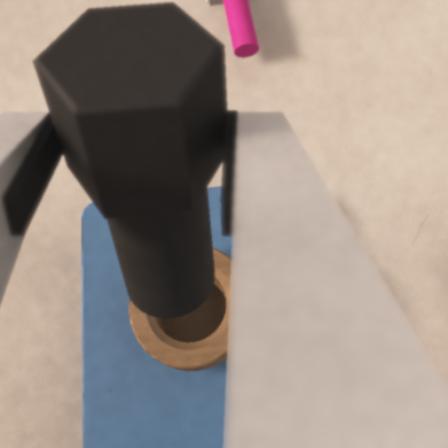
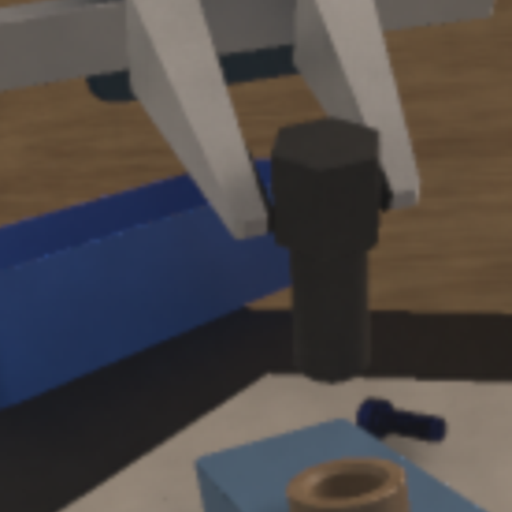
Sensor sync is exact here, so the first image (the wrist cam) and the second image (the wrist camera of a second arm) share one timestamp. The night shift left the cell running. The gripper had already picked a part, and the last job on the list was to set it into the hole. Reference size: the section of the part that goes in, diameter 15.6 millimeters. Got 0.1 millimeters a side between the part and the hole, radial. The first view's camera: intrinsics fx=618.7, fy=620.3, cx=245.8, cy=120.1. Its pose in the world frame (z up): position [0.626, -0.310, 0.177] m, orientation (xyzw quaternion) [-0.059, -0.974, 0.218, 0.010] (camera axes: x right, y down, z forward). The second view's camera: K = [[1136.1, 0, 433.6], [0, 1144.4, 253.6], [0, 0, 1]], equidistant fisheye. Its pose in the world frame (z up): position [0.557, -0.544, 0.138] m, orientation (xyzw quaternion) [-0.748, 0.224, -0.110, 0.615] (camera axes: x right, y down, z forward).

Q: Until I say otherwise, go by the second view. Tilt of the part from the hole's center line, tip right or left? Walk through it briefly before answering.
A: Tip at [331, 364]
50 mm back along its center line: [326, 147]
If it were straight, that would be at [299, 125]
The difference has a component of 23.1 px right
At about 5.18 px/mm, that's 23.1 / 5.18 = 4.5 mm
Its back end leans asin(4.5 / 50) = 5° that way, so its tip points left
Answer: Left
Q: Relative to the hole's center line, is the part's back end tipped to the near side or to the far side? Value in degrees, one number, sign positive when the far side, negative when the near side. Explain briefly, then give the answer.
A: If it were straight, the part would be seen about 72° from end-on
It's seen about 53° from end-on
Its back end leans 72 - 53 = 19° to the near side, so its tip points to the far side
Answer: -19
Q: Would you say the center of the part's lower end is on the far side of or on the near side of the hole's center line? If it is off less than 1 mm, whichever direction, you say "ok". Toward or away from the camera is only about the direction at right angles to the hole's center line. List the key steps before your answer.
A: Tip at [331, 364], hole at [345, 480]
Gap along the axis ≈ 26.1 mm
Pushed straight in, it lands at [348, 479]
Its miss has a component of 1.0 px to the far side
Scale that way ≈ 1.84 px/mm
Offset = 1.0 / 1.84 = 0.5 mm
Answer: ok
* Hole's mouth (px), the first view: [189, 302]
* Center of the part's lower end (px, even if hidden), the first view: [171, 280]
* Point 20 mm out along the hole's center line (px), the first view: [179, 285]
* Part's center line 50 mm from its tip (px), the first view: [130, 58]
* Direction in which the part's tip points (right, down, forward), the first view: [0.01, 0.71, 0.70]
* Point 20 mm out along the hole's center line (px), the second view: [332, 393]
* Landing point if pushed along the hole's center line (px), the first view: [185, 304]
